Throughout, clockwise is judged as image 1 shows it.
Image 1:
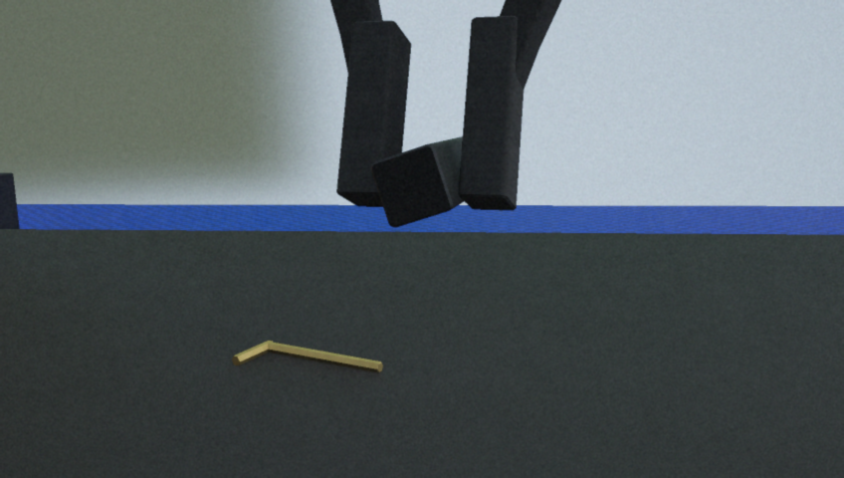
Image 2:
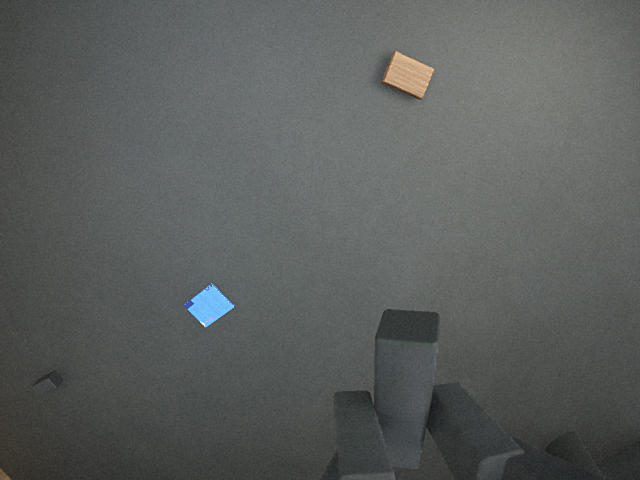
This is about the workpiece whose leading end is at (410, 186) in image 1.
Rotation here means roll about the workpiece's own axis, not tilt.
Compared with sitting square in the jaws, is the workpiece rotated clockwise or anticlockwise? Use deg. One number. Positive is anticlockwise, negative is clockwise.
+18
